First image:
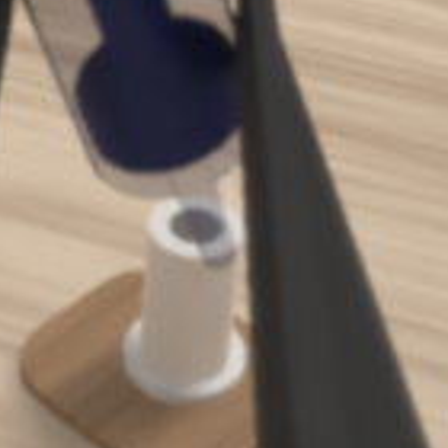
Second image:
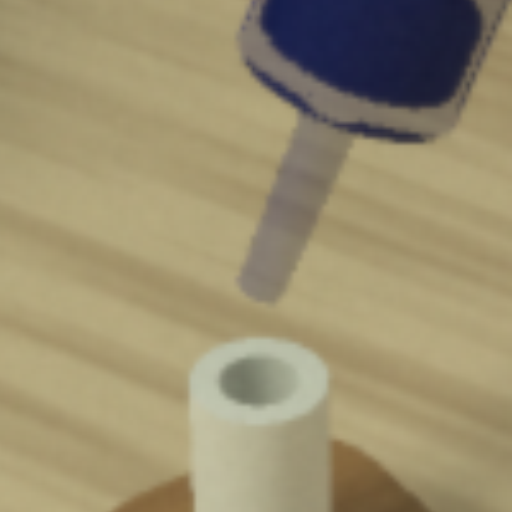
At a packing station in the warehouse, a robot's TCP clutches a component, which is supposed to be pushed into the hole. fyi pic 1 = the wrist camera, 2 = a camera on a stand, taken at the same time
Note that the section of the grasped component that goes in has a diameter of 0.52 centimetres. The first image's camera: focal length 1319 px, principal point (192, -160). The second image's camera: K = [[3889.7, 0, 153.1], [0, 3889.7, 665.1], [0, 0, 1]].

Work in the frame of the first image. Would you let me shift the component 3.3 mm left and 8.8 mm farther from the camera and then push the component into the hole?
No. Tilt the component's top 17 deg right and 14 deg farther from the camera, pivoting on its tip. Then make that move, and guide it straight in.
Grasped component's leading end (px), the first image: (219, 255)
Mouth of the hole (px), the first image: (196, 225)
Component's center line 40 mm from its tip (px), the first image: (132, 11)
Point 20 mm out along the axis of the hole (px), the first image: (209, 92)
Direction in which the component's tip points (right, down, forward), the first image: [0.24, 0.81, 0.54]
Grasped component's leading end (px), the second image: (259, 289)
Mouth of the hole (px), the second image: (259, 380)
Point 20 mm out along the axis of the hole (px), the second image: (254, 192)
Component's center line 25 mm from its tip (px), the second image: (359, 50)
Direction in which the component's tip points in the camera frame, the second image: [-0.33, 0.76, 0.56]
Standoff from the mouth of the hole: 2.9 mm
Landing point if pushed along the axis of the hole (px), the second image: (259, 316)
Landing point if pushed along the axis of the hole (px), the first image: (217, 274)
